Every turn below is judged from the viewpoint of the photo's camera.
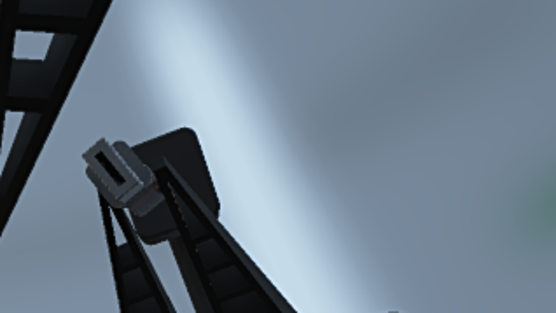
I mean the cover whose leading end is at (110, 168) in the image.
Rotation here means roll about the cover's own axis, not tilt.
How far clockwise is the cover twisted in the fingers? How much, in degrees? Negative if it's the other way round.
-17
